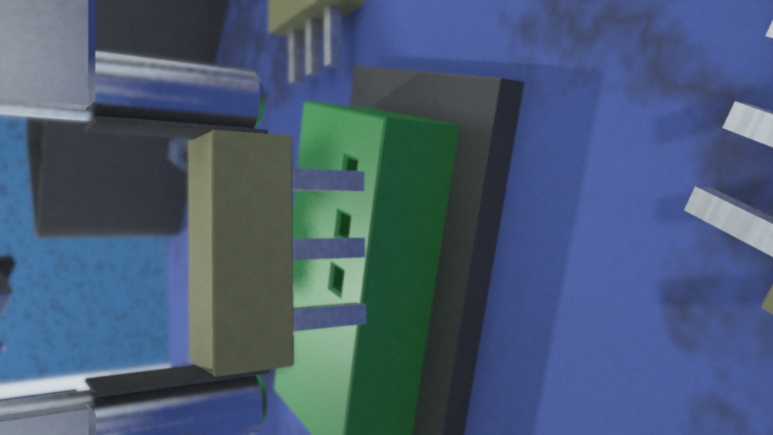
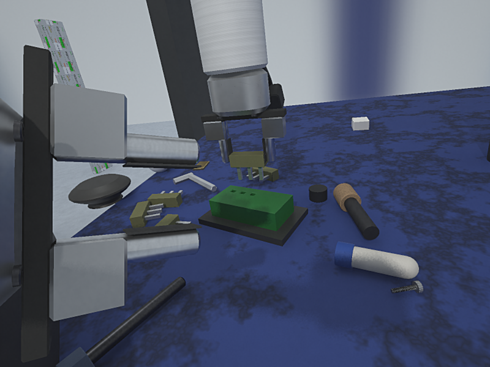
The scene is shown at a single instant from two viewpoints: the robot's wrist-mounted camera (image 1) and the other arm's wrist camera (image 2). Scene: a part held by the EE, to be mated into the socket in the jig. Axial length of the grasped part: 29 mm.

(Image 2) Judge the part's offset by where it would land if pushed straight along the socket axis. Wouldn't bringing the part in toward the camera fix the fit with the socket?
Yes

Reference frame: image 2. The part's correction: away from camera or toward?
Toward the camera.

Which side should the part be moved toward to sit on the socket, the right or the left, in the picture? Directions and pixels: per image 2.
left

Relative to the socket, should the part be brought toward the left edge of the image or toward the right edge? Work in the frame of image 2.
It should be brought toward the left edge.

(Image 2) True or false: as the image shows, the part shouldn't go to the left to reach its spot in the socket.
False

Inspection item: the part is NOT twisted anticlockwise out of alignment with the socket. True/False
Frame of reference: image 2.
False
